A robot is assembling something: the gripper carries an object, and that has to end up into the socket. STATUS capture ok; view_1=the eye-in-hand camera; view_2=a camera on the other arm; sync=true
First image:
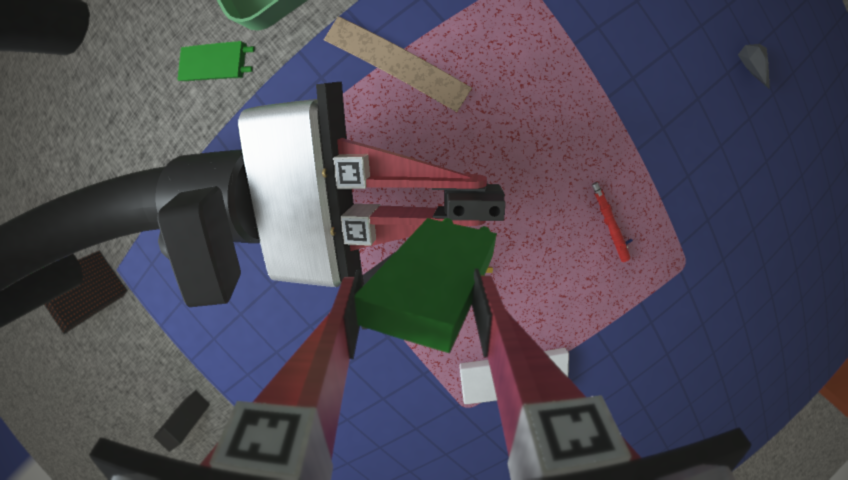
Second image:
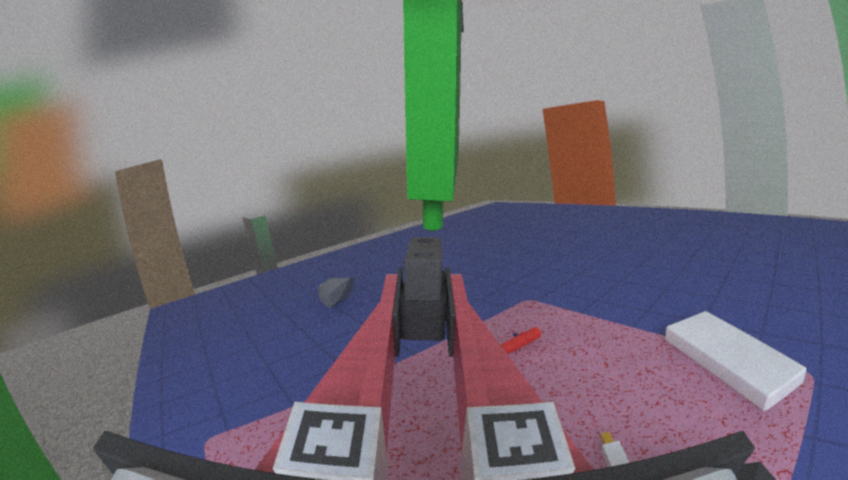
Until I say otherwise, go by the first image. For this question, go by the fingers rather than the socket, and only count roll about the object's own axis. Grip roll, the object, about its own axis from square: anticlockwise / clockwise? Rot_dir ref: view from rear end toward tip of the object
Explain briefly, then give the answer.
Across its tip, its midline runs from (442, 221) to (490, 232)
Square in the fingers, that would run from (442, 223) to (490, 230)
So it's rolled about 5° clockwise
Answer: Clockwise
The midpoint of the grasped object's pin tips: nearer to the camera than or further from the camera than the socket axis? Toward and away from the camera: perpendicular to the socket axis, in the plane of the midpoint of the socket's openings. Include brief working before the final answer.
The first image: tip at (466, 227), socket at (476, 211)
The second image: tip at (435, 212), socket at (424, 247)
Let g be the gap along the axis, d the offset away from the first image's camera, and s the offset to the right in the first image
s ≈ -6.4 mm
In the first image it looks 5.8 mm out along the axis: 0.37 g + 0.93 d + 0.04 s = 5.8
In the second image it looks 10.1 mm out along the axis: 0.97 g + 0.05 d + 0.24 s = 10.1
Solving: g = 11.9 mm, d = 1.8 mm
Answer: Further
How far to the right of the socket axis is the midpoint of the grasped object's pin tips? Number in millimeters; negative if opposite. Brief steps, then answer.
Tip at (466, 227), socket at (476, 211)
Gap along the axis ≈ 12.0 mm
Pushed straight in, it lands at (464, 217)
Its miss has a component of 13.3 px to the left
Scale that way ≈ 2.06 px/mm
Offset = 13.3 / 2.06 = 6.5 mm
Answer: -6.5
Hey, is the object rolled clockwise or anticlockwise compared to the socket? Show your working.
Across its tip, its midline runs from (442, 221) to (490, 232)
Matched to the socket, that would run from (442, 223) to (490, 230)
So it's rolled about 5° clockwise
Answer: Clockwise
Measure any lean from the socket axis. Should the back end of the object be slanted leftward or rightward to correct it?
It should be slanted rightward.
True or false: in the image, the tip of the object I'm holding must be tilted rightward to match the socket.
False
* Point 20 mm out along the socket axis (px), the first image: (481, 227)
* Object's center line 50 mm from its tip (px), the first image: (430, 280)
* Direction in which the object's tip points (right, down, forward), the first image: [0.34, -0.40, 0.85]
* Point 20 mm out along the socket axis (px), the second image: (425, 182)
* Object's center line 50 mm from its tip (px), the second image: (436, 31)
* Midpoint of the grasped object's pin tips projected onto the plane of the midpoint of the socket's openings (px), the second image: (435, 252)
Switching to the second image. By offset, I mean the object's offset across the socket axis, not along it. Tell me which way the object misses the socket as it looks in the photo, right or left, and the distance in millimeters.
Right, 3.2 millimeters
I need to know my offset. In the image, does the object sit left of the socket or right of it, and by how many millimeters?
Right of it, 3.2 mm
